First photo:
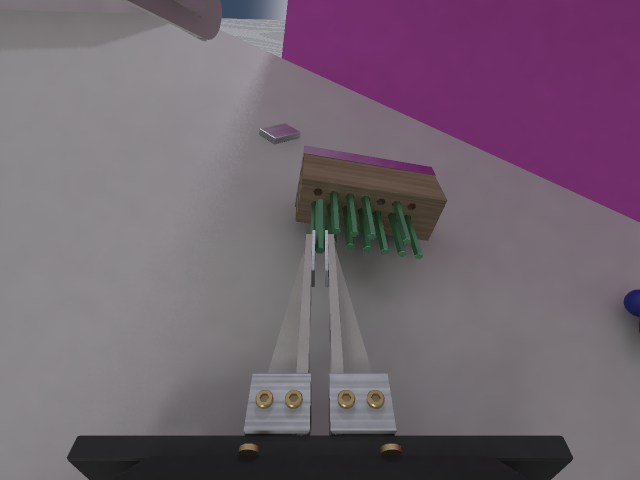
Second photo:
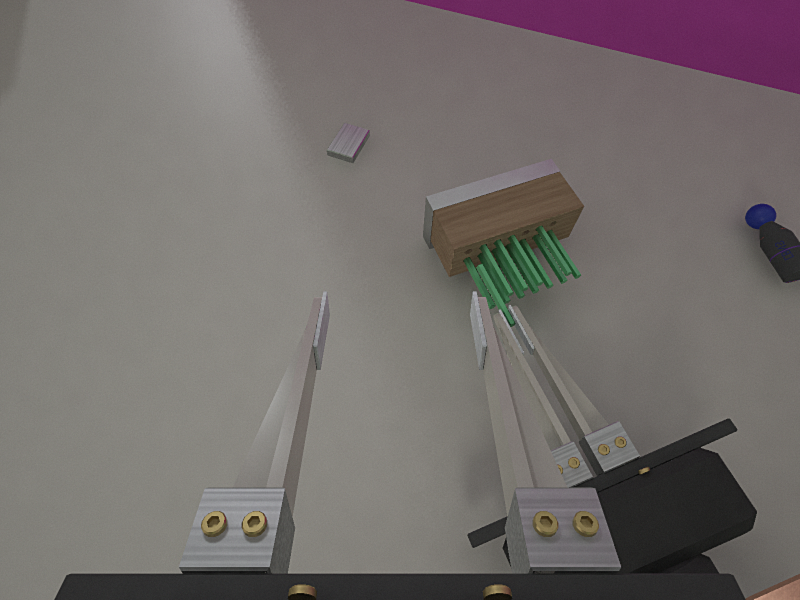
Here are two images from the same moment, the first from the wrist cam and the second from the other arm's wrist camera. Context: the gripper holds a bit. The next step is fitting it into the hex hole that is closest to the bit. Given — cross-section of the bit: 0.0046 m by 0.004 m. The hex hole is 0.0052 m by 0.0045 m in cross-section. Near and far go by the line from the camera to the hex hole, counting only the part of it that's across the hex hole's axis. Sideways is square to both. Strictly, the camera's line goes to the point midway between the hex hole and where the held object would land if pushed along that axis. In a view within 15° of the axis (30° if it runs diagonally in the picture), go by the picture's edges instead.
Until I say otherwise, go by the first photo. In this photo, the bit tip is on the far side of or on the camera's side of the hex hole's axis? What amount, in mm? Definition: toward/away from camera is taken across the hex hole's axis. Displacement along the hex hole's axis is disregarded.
camera's side, 1 mm

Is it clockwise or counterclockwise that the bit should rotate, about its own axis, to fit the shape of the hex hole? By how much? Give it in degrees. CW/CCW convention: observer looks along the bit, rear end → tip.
Hard to tell from this view: probably between 25° clockwise and 8° counterclockwise. I'd look again from closer, or from another side.
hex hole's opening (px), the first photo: (318, 192)
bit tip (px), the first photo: (320, 202)
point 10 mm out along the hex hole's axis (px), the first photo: (318, 202)
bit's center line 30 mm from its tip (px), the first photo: (320, 238)
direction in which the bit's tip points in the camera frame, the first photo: [0.00, -0.63, 0.78]
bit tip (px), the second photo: (479, 266)
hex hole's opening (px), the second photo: (468, 251)
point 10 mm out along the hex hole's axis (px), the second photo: (476, 265)
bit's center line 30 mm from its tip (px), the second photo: (504, 311)
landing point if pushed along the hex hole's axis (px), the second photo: (470, 249)
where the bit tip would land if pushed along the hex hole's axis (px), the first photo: (320, 190)
